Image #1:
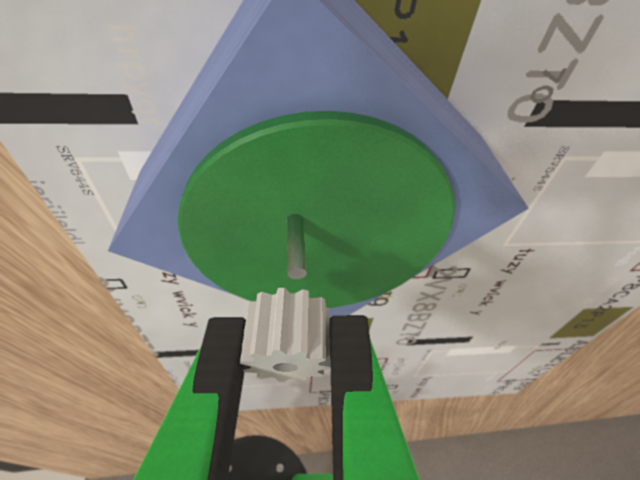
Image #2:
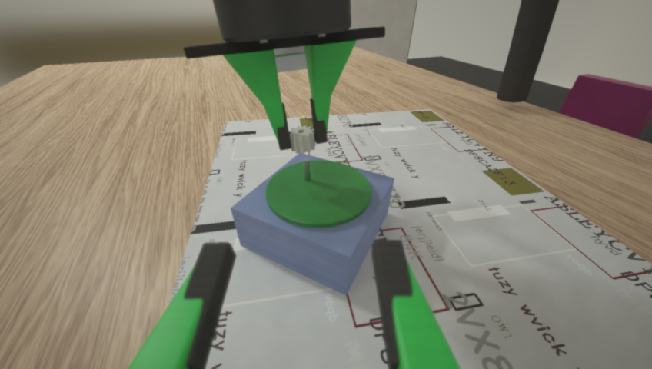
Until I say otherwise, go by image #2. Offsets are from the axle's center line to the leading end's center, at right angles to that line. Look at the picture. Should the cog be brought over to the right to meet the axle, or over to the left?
right
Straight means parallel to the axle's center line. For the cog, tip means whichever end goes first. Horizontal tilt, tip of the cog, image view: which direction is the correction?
Left
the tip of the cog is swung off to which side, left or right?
right
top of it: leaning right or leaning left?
left
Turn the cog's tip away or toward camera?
toward
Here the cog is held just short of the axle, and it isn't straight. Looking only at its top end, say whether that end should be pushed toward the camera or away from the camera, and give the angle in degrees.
Away from the camera, 2°
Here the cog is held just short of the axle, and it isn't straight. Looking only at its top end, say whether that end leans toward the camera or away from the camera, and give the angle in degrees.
Toward the camera, 2°
